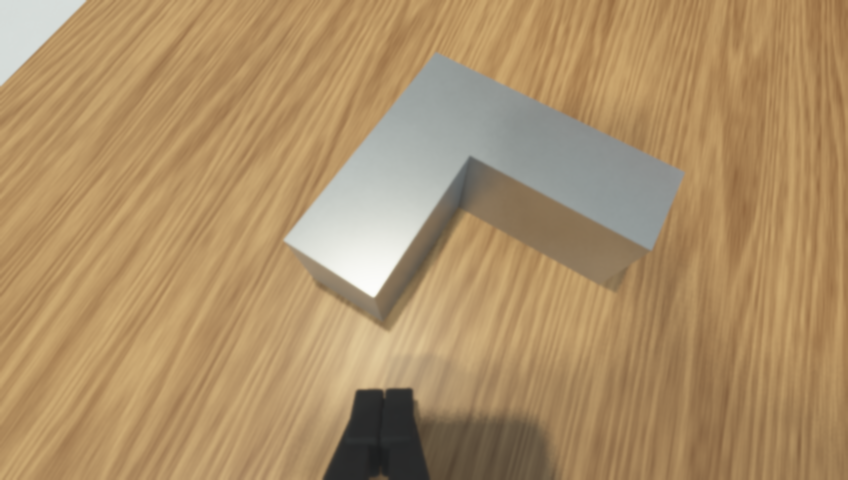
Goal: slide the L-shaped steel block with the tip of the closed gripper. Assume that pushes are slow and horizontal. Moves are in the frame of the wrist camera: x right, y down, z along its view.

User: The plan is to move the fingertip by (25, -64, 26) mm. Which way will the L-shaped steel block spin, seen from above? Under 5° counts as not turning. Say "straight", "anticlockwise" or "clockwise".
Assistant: straight
